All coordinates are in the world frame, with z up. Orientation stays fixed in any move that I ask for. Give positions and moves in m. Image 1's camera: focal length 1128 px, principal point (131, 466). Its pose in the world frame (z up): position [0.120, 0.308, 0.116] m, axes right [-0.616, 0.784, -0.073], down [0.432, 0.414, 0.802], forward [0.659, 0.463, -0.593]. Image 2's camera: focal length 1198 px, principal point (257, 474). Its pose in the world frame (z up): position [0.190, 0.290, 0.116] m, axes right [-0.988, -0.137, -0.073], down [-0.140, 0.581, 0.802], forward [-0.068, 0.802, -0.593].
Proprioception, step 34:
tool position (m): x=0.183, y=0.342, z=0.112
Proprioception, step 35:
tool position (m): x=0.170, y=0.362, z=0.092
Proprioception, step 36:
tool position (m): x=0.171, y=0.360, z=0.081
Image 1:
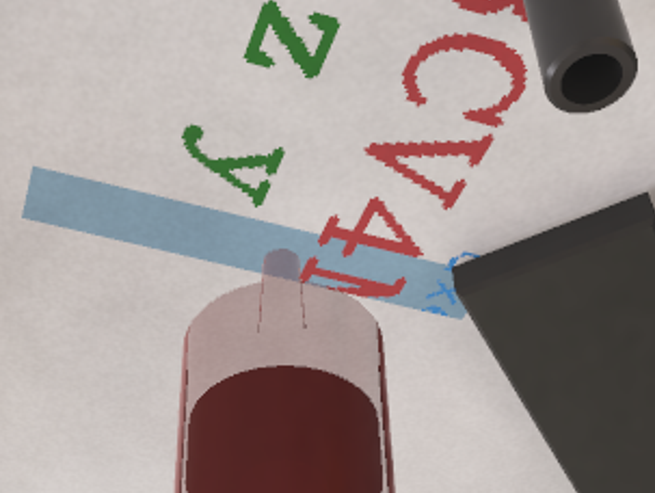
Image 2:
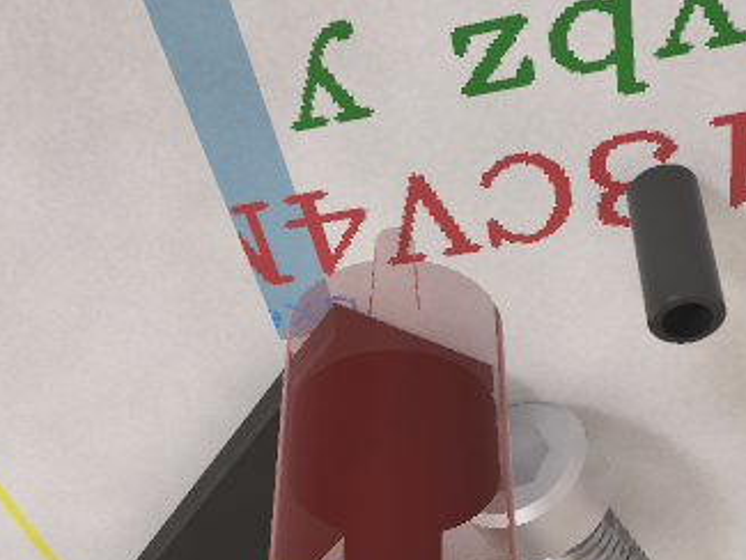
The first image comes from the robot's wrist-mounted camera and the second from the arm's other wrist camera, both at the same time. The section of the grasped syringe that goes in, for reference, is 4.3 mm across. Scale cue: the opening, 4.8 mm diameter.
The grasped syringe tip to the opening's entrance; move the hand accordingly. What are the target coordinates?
x=0.141, y=0.366, z=0.079
